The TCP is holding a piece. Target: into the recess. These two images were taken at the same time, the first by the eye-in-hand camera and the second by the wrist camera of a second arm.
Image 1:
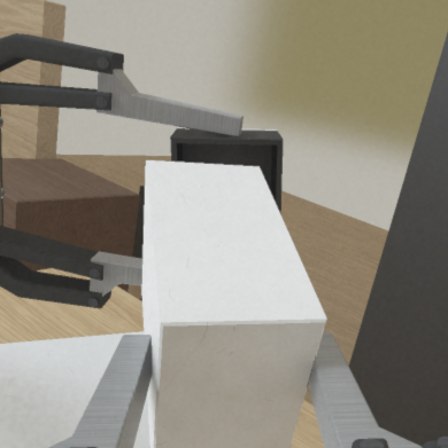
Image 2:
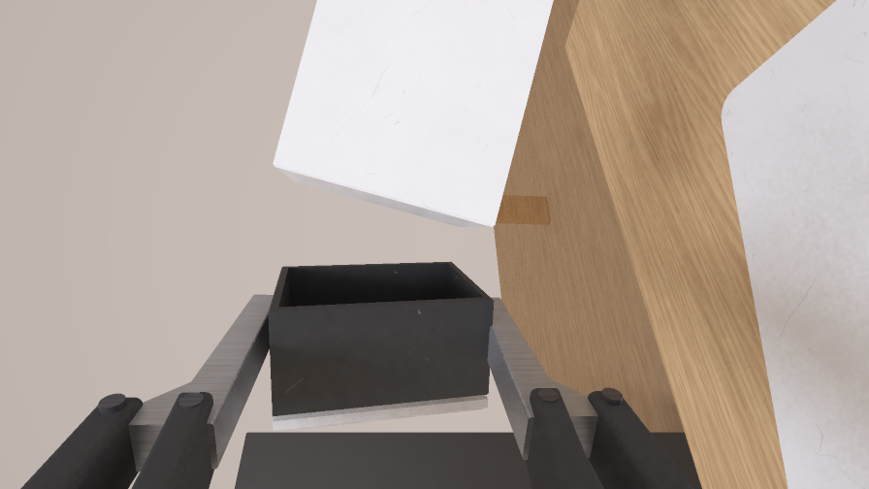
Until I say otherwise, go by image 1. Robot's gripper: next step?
Tilt the piece's rear end 8° left and 16° toward the top of the picture, pivoting on its tip. Turn it 6° counterclockwise, as seen from its rear end. Shift the piece 11.4 mm right. Then guide it straight in.
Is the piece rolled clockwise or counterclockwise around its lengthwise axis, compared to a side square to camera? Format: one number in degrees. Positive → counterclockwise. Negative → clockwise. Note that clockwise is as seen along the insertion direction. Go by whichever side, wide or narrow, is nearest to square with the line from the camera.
-14
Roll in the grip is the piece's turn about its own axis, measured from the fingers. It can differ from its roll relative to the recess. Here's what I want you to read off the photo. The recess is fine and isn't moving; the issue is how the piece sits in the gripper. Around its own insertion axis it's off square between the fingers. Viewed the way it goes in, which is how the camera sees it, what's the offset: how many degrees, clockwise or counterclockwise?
7 degrees clockwise
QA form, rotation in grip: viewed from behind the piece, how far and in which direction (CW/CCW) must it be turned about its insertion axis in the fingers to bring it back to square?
7° CCW
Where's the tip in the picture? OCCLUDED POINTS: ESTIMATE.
[197, 231]
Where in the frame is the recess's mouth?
[227, 213]
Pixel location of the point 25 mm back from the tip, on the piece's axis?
[205, 269]
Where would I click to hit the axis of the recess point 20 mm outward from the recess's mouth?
[227, 226]
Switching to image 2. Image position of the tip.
[383, 202]
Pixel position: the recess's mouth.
[377, 281]
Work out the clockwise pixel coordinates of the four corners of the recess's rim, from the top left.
[288, 267], [447, 263], [483, 297], [278, 307]
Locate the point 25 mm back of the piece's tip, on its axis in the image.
[405, 119]
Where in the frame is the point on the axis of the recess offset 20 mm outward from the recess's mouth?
[378, 220]
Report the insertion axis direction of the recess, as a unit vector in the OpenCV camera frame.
[-0.03, 0.98, 0.20]
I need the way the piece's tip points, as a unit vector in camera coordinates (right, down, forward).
[-0.25, 0.97, -0.02]
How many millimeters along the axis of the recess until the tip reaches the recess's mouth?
27.2 mm
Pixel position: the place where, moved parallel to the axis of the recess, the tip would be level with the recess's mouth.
[382, 292]
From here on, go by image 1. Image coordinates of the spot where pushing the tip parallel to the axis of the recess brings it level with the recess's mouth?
[200, 213]
